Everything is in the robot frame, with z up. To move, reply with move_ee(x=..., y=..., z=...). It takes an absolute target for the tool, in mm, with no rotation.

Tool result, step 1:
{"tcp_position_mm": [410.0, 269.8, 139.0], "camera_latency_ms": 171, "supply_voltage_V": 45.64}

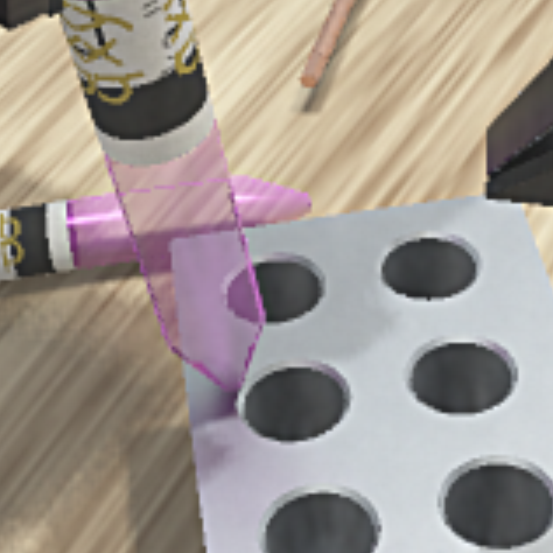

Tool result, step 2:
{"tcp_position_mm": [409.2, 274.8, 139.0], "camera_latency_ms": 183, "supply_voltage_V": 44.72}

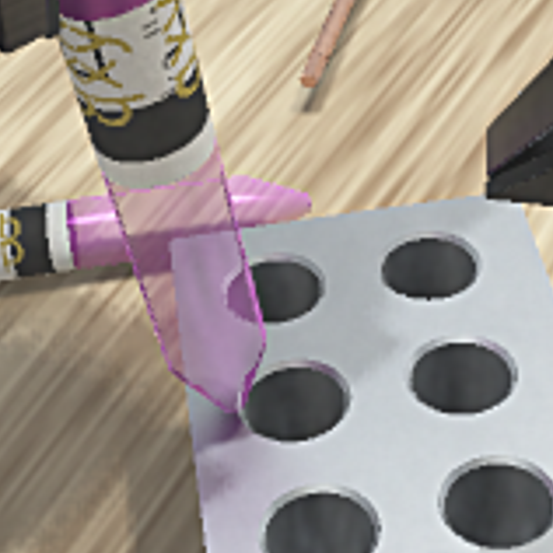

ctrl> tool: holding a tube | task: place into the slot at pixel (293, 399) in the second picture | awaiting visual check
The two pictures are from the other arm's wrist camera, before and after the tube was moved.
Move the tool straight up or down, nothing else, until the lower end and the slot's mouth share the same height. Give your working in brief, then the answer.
Now at [409.2, 274.8, 139.0]
Move by [0.0, 0.0, -0.4]
x: 409.2 + 0.0 = 409.2
y: 274.8 + 0.0 = 274.8
z: 139.0 - 0.4 = 138.6
Final answer: move_ee(x=409.2, y=274.8, z=138.6)
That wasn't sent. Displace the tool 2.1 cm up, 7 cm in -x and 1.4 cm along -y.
move_ee(x=339.2, y=260.8, z=160.0)
